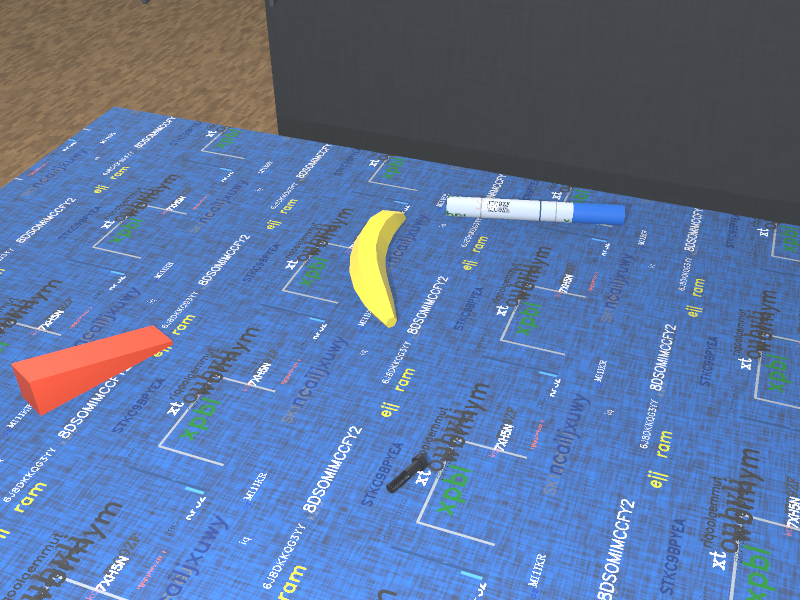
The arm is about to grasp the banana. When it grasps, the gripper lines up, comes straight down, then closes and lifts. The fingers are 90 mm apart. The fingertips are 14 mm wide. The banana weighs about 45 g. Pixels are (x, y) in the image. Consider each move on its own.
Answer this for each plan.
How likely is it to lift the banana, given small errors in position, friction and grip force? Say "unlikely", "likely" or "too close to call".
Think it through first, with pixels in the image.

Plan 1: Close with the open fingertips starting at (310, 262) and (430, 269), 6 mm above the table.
Way in: clear.
The fingers overlap it by 17 mm from their tips.
Width at the pads: 27 mm
Once gripped, the pads press on it head-on.
Weight: about 45 g
Center of mass: (374, 257), 5 mm horizontally from the middle of where it's gripped
The pads can hold that.
Answer: likely

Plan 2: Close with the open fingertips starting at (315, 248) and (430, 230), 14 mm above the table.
Way in: clear.
The fingers overlap it by 9 mm from their tips.
They meet a corner or a slope.
That's too steep for friction to hold.
Answer: unlikely
